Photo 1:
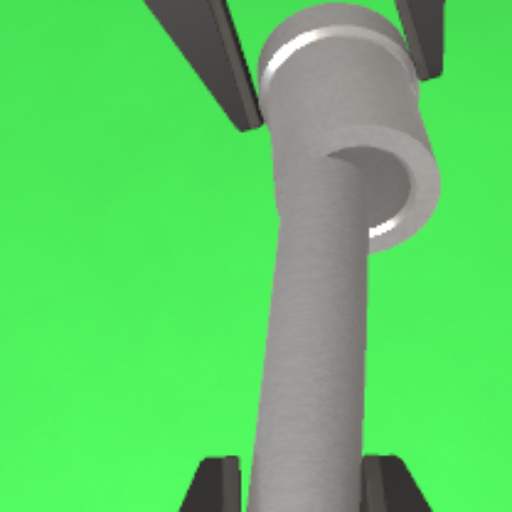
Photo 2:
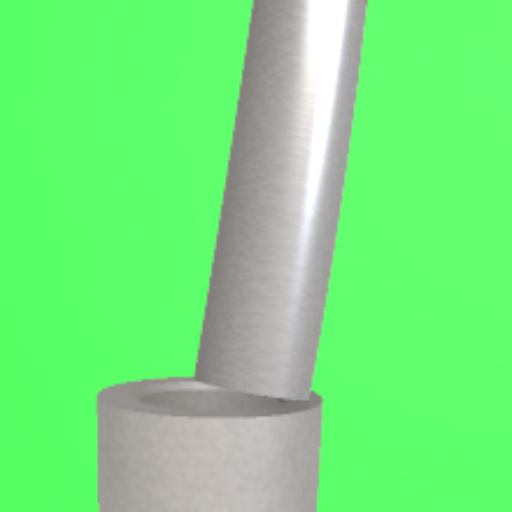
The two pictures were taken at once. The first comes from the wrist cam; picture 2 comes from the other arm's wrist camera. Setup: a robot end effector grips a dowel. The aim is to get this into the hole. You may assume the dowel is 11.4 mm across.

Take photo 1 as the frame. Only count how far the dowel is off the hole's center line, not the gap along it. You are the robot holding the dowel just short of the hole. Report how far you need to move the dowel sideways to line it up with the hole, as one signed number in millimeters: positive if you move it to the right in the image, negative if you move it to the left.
+4.1 mm
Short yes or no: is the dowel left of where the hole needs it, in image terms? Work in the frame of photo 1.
Yes
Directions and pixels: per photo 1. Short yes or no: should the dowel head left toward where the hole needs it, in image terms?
No
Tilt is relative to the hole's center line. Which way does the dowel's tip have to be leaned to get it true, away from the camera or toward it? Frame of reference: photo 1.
Away
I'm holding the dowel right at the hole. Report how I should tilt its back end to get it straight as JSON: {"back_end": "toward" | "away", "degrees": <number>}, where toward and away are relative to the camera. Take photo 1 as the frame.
{"back_end": "toward", "degrees": 6}
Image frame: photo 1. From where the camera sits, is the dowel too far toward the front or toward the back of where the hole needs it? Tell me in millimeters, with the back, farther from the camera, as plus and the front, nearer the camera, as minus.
-2.7 mm
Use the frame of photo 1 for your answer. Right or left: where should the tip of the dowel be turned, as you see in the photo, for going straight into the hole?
left
